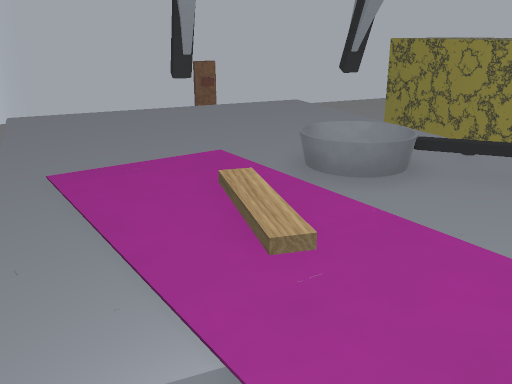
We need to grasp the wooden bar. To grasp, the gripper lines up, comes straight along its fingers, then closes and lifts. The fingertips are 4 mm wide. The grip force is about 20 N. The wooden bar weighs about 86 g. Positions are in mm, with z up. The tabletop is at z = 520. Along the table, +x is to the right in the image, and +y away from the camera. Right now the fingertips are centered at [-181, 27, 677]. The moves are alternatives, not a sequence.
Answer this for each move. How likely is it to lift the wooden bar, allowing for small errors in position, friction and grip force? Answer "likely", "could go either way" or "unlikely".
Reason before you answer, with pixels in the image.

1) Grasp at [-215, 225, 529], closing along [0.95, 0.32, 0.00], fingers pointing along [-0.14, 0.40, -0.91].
Open fingertips: [188, 210] and [270, 200]
Their height above the table: 9 mm
Way in: a finger hits the wooden bar at [279, 195].
Answer: unlikely

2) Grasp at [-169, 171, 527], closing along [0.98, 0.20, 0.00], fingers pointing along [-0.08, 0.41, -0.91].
Open fingertips: [230, 230] and [322, 223]
Their height above the table: 7 mm
Way in: clear.
The fingers overlap it by 11 mm from their tips.
Width at the pads: 42 mm
Once gripped, the pads press on it head-on.
Weight: about 86 g
Center of mass: [258, 202]
The pads can hold that.
Answer: likely

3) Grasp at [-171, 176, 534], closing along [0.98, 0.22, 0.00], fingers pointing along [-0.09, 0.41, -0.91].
Open fingertips: [228, 221] and [319, 213]
Their height above the table: 14 mm
Way in: clear.
The fingers overlap it by 3 mm from their tips.
Width at the pads: 42 mm
Once gripped, the pads press on it head-on.
Weight: about 86 g
Center of mass: [258, 202]
The pads can hold that.
Answer: likely
